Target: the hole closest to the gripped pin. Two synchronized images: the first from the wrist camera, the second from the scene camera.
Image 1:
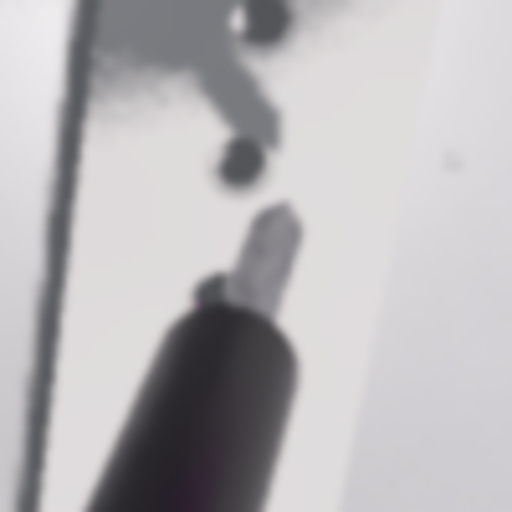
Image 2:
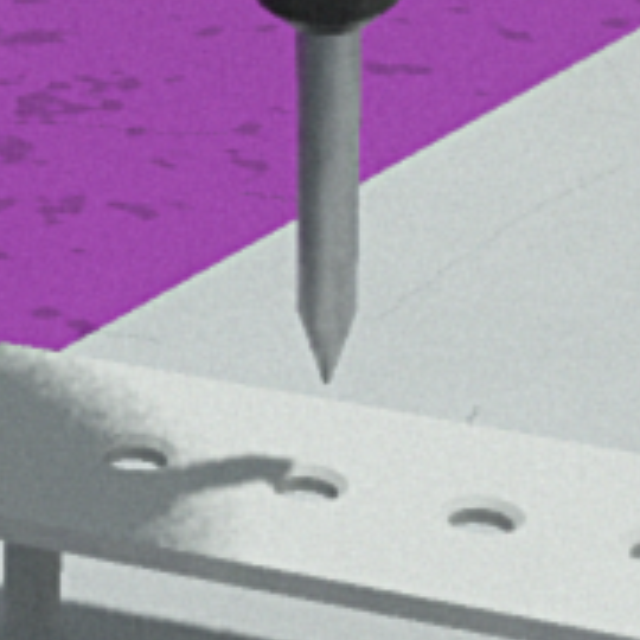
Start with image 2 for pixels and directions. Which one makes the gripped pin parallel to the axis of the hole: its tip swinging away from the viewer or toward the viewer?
Toward
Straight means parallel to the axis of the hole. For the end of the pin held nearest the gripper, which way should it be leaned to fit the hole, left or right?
right
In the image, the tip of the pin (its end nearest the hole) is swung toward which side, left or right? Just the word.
right
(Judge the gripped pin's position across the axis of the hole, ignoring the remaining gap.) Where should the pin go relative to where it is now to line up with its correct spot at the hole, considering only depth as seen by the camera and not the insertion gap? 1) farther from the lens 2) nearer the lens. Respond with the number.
2
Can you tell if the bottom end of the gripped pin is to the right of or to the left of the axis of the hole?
Right
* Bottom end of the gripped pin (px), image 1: (286, 203)
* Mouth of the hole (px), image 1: (240, 166)
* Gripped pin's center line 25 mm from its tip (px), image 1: (245, 317)
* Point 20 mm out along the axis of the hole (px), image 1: (256, 261)
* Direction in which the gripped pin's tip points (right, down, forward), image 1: [0.22, -0.39, 0.90]
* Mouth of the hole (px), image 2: (306, 482)
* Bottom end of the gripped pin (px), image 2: (326, 380)
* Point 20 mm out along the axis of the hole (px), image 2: (329, 243)
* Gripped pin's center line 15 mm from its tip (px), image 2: (327, 219)
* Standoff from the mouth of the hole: 7 mm
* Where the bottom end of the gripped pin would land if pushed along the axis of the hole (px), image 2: (318, 462)
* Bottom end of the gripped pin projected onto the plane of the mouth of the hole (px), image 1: (279, 171)
